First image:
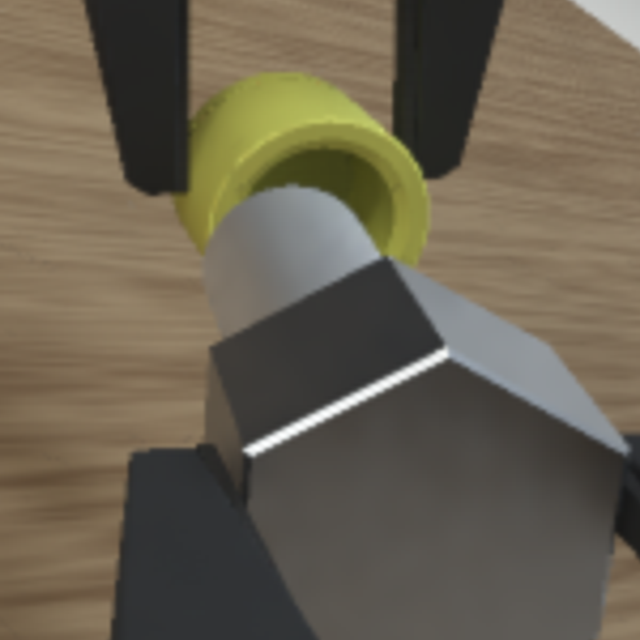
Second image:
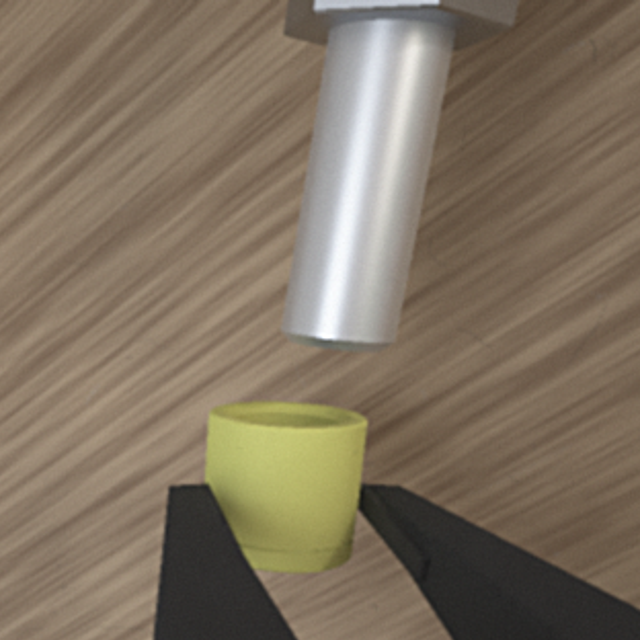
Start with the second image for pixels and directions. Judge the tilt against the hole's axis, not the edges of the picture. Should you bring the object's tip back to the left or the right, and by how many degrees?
The right, 4°
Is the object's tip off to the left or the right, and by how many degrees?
The left, 4°
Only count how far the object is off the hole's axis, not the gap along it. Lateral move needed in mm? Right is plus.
-6.6 mm
